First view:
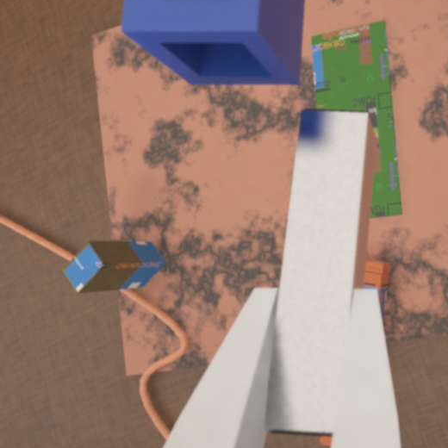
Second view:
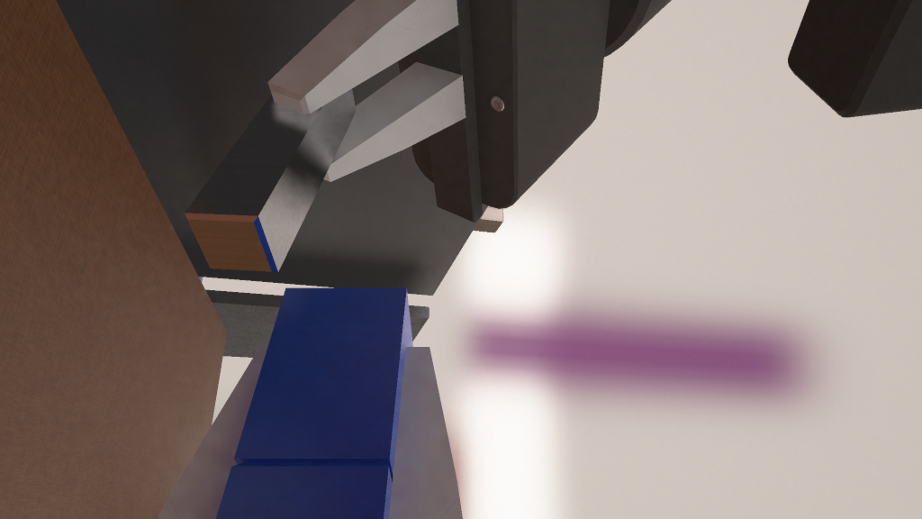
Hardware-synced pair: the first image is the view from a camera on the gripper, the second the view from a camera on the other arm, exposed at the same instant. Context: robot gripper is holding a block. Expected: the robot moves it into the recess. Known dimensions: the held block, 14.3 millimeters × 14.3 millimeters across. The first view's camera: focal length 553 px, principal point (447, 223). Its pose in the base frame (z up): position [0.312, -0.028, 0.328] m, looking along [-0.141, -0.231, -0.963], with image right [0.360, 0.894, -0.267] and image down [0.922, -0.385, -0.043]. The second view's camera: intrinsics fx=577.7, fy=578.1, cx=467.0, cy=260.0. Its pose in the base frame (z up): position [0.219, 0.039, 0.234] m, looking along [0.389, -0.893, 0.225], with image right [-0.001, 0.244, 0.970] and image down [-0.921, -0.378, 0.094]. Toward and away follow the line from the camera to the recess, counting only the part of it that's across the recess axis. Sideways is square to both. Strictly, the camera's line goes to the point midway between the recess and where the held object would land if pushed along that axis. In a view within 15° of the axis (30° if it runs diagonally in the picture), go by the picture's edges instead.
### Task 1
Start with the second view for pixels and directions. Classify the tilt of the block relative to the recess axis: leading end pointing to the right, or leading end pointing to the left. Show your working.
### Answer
Leading end at (231, 246)
30 mm back along its center line: (283, 159)
If it were straight, that would be at (269, 156)
The difference has a component of 14.6 px to the right
At about 4.64 px/mm, that's 14.6 / 4.64 = 3.1 mm
Its back end leans asin(3.1 / 30) = 6° that way, so its leading end points to the left
Answer: Left
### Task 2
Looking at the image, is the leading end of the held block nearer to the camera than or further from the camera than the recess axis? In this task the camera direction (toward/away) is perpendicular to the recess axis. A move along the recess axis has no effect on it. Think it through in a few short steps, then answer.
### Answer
The second view: leading end at (231, 246), recess at (354, 326)
The first view: leading end at (341, 121), recess at (219, 61)
Let g be the gap along the axis, d the offset away from the second view's camera, and s the offset to the right in the second view
s ≈ -27.0 mm
In the second view it looks 11.4 mm out along the axis: 0.79 g - 0.61 d - 0.09 s = 11.4
In the first view it looks 8.5 mm out along the axis: 0.93 g + 0.28 d - 0.25 s = 8.5
Solving: g = 4.5 mm, d = -8.8 mm
Answer: Nearer
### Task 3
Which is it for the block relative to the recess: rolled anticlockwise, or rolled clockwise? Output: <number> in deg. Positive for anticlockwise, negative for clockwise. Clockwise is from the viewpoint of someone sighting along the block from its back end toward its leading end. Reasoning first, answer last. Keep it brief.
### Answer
Across its leading end, its midline runs from (200, 245) to (262, 248)
Matched to the recess, that would run from (199, 244) to (263, 248)
So it's rolled about 2° clockwise
Answer: -2
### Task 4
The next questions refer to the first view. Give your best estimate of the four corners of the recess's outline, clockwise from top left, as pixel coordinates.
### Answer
(159, 42), (242, 42), (272, 77), (200, 76)
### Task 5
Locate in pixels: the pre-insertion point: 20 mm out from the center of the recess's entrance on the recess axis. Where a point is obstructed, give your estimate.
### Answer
(211, 163)
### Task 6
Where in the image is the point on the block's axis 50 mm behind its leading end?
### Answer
(318, 348)
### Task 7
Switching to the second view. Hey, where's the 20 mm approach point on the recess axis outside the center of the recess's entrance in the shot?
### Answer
(366, 258)
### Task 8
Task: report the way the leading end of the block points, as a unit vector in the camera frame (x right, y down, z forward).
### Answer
[-0.10, 0.68, -0.72]
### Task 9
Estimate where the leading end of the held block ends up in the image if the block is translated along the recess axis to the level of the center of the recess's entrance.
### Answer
(224, 263)
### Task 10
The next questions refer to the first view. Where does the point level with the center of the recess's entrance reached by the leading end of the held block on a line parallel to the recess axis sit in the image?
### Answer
(342, 102)
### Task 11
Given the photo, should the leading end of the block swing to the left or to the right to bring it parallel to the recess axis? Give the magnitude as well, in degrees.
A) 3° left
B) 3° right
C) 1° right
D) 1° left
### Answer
A
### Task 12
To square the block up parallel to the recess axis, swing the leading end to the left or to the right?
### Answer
Left
